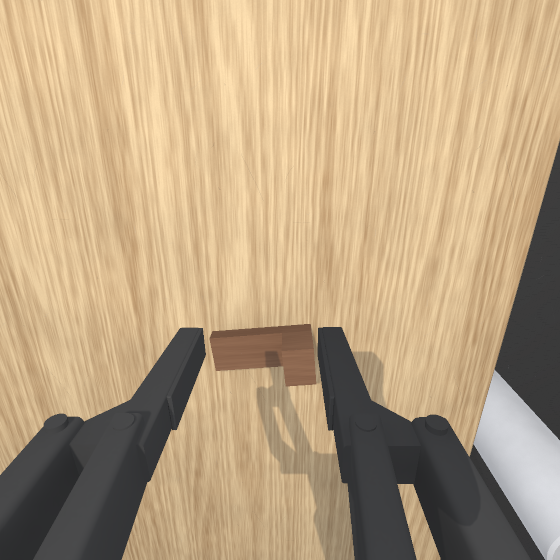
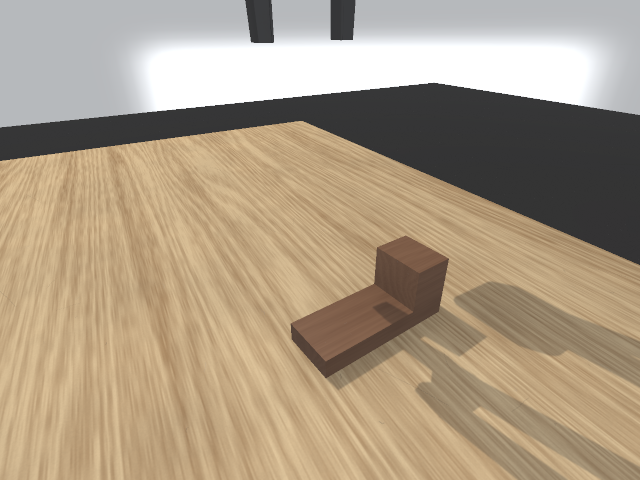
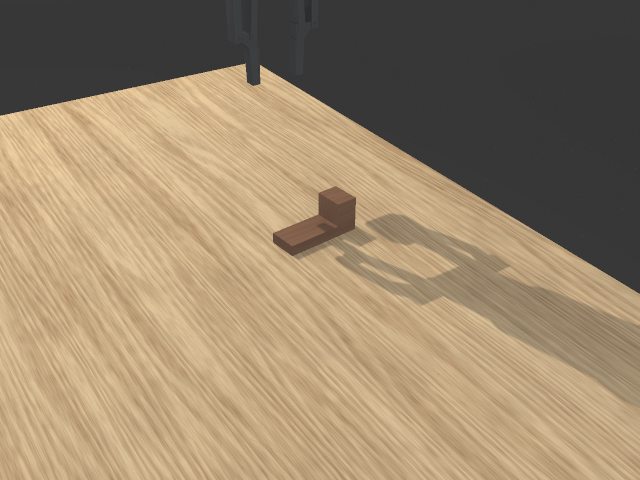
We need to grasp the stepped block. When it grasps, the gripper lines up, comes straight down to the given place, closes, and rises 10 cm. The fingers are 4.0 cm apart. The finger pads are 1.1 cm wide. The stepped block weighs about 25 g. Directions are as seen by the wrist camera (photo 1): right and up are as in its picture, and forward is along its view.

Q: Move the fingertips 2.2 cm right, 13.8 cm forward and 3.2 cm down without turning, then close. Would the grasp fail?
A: No.
